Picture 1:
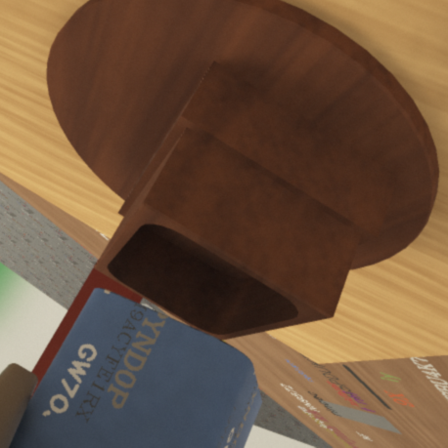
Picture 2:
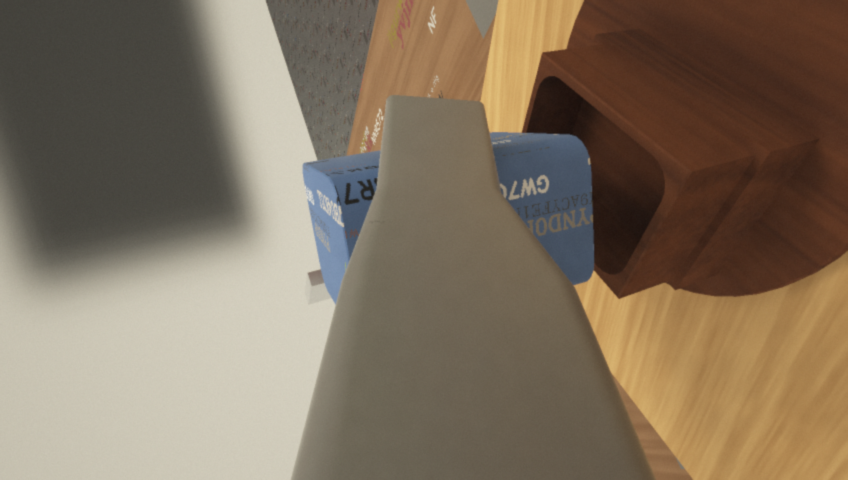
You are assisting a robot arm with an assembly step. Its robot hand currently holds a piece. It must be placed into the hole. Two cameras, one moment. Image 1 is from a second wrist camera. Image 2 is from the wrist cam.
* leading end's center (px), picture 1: (184, 349)
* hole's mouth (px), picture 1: (188, 288)
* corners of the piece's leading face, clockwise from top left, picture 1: (85, 279), (251, 352), (264, 406), (144, 347)
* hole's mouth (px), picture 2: (578, 174)
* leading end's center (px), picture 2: (533, 200)
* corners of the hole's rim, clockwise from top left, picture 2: (543, 65), (676, 174), (614, 286), (515, 173)
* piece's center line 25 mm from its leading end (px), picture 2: (439, 220)
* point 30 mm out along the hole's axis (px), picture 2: (471, 199)
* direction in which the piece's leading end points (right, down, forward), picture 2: [0.93, -0.21, 0.31]
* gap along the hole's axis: 12.1 mm
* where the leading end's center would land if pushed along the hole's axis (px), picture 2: (573, 190)
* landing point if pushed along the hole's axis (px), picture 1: (207, 299)
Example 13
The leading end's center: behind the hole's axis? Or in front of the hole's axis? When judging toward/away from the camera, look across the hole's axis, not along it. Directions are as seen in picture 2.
behind
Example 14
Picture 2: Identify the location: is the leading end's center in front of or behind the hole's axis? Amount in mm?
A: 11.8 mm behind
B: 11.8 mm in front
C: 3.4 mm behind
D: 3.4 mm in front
C
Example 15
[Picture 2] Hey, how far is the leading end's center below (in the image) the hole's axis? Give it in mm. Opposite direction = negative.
+3.6
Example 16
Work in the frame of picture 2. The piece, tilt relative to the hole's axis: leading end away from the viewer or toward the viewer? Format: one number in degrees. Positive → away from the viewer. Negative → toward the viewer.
-2.0
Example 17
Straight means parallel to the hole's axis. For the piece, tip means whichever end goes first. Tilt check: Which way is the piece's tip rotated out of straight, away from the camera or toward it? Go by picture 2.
The tip is rotated 2.0° toward the camera.
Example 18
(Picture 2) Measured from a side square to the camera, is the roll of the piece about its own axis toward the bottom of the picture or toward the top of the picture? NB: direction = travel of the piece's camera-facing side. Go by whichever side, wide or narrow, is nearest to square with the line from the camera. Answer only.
down
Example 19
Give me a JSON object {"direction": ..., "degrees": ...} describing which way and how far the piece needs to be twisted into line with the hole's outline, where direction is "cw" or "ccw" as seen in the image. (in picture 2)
{"direction": "cw", "degrees": 31.5}
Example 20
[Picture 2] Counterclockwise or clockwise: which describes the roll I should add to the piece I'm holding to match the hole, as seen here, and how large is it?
Clockwise, 31.5°.
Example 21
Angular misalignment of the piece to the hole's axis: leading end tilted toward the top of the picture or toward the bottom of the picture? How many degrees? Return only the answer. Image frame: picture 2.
1.8° down
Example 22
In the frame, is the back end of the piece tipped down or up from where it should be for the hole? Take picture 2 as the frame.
up
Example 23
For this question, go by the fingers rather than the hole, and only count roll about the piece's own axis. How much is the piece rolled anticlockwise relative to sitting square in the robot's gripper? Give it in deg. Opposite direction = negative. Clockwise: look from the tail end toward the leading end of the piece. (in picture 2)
+31.5
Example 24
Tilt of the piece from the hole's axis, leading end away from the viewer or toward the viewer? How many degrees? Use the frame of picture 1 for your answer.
2.6° toward
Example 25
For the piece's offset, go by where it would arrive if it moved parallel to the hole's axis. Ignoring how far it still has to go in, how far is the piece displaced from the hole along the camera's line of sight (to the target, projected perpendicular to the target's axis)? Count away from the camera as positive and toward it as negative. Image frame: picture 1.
+1.0 mm
